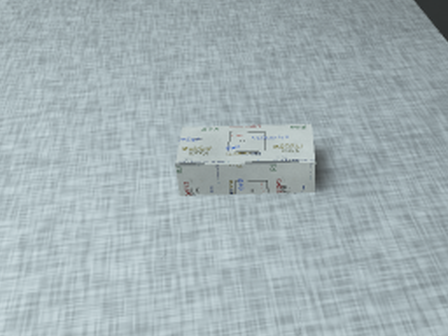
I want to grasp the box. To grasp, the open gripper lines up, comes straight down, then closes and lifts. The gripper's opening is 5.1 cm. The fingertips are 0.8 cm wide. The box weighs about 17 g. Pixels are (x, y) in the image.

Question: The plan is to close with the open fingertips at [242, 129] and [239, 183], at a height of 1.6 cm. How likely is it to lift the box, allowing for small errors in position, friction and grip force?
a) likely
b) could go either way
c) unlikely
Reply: a
